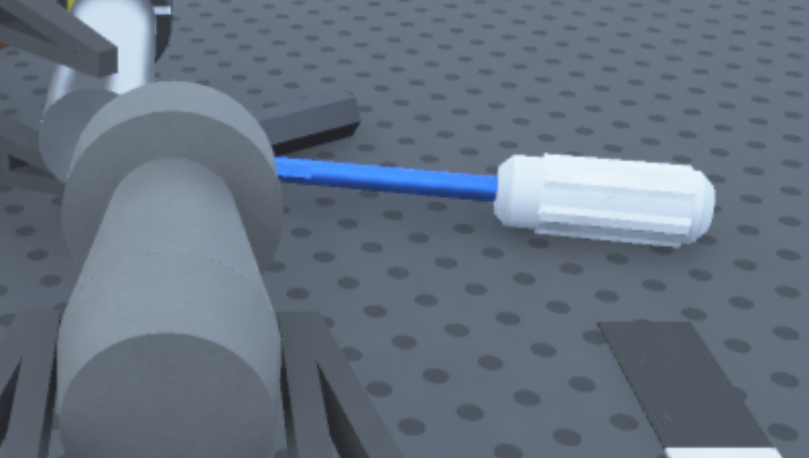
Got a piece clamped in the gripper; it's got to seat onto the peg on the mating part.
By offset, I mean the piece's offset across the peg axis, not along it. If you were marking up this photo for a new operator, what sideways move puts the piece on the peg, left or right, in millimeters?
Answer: Left, 13 mm

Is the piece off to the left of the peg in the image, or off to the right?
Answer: It's off to the right.

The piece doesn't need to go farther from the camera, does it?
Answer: Yes, it does.

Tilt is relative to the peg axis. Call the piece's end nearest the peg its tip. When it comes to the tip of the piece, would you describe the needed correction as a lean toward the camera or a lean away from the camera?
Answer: Toward

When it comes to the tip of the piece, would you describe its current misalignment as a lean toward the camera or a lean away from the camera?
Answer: Away
